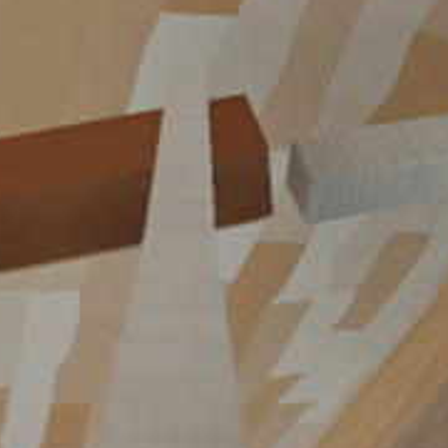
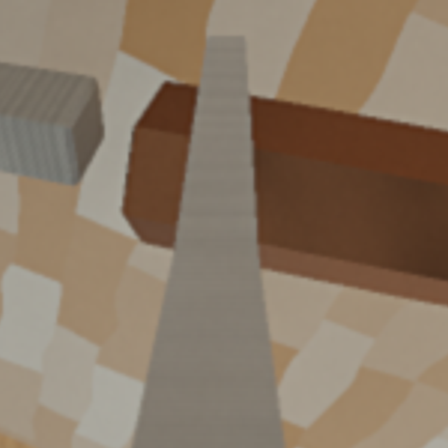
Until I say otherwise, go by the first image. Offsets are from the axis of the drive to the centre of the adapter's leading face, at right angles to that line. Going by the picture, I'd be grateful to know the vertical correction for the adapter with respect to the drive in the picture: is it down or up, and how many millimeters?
Down, 4.2 mm

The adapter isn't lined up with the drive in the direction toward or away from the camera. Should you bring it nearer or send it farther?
Farther
